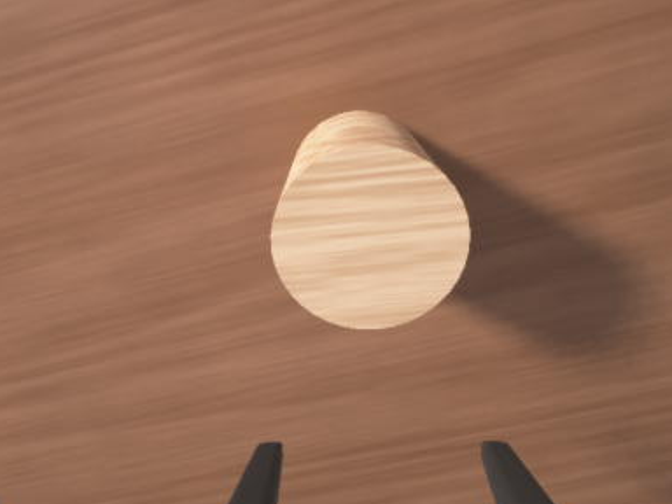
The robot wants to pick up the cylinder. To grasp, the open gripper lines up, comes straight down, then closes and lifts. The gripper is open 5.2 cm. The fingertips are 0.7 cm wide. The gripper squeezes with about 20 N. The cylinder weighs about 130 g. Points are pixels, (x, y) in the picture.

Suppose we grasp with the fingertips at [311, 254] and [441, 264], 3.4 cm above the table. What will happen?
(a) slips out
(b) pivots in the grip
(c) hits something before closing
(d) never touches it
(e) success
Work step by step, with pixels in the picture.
Way in: a finger hits the cylinder at [305, 299].
Answer: c
